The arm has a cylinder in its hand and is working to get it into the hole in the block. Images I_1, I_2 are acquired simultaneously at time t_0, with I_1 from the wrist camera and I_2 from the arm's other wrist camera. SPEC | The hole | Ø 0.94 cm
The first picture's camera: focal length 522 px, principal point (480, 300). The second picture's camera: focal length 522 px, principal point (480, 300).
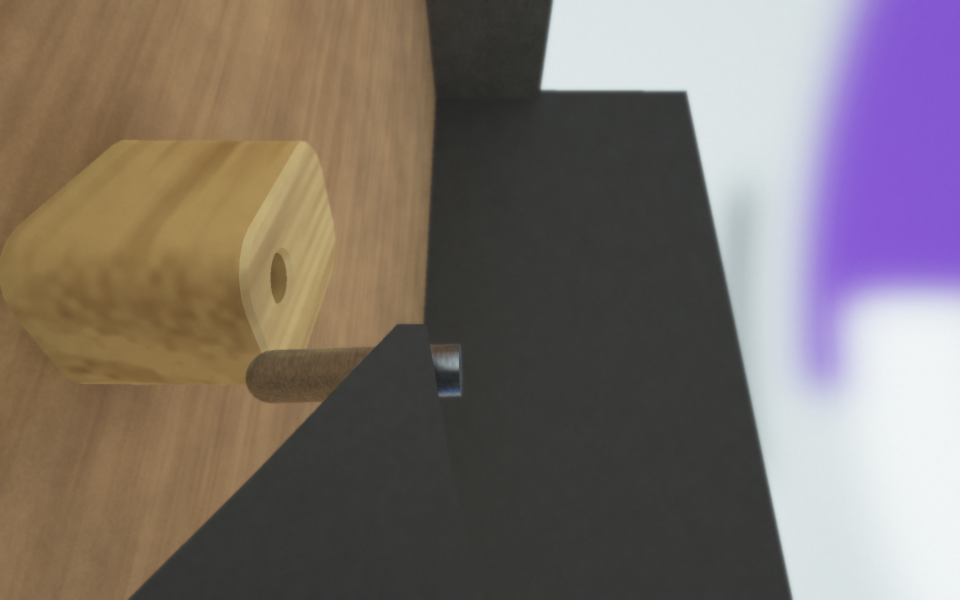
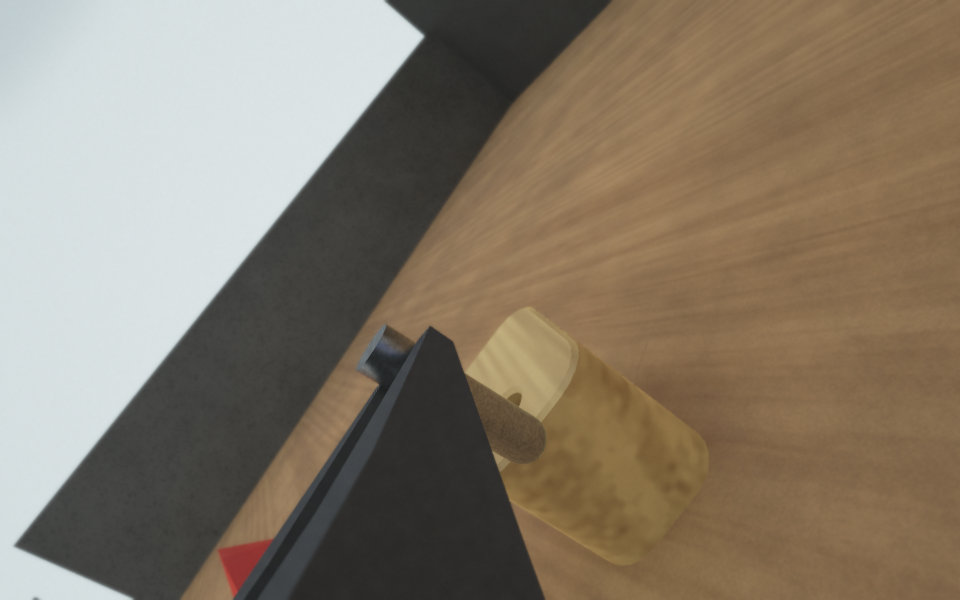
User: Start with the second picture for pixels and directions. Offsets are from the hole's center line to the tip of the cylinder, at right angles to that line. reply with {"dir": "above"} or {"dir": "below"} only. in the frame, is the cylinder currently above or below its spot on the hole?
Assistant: {"dir": "below"}
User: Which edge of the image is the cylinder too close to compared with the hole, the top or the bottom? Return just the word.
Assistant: bottom
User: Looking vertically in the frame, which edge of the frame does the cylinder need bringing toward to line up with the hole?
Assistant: The top edge
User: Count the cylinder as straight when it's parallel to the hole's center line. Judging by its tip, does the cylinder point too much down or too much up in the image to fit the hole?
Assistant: up
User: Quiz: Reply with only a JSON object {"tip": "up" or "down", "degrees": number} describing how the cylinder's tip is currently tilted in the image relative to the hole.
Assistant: {"tip": "up", "degrees": 2}
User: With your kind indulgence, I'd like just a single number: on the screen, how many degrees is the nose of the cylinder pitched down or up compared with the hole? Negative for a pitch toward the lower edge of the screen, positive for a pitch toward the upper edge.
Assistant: +2°
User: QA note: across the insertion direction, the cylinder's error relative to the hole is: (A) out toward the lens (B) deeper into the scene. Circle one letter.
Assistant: A
